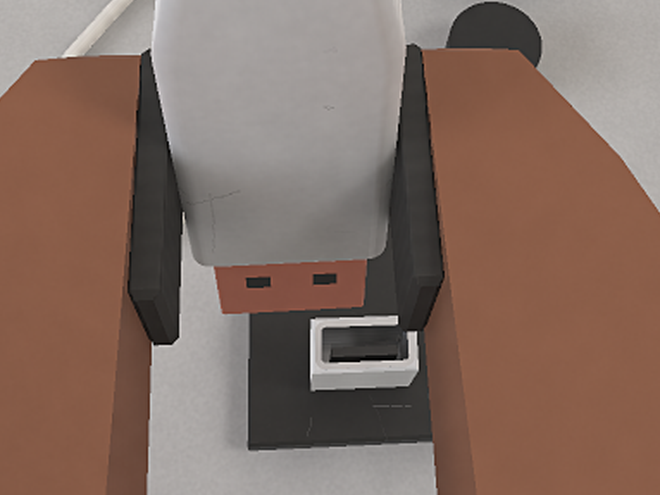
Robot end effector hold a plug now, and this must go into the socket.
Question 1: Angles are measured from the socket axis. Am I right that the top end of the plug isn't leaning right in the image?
Yes
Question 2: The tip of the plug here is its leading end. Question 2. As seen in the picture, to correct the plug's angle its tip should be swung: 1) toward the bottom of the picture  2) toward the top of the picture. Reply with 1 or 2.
2
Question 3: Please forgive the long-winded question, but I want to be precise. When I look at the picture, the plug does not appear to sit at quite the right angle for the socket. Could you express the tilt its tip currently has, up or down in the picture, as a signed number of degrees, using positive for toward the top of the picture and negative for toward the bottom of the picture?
-13°
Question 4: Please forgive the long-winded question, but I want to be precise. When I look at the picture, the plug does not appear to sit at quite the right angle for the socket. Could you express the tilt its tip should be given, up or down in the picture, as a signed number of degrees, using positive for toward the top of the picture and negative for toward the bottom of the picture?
+13°
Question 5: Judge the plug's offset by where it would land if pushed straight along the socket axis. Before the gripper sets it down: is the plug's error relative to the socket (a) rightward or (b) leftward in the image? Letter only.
b
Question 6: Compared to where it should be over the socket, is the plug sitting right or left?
left
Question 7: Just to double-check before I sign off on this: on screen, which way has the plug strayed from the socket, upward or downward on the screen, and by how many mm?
Downward, 7.2 mm
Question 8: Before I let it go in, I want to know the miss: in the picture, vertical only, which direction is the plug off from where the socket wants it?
Down
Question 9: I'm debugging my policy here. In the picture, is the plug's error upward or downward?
Downward
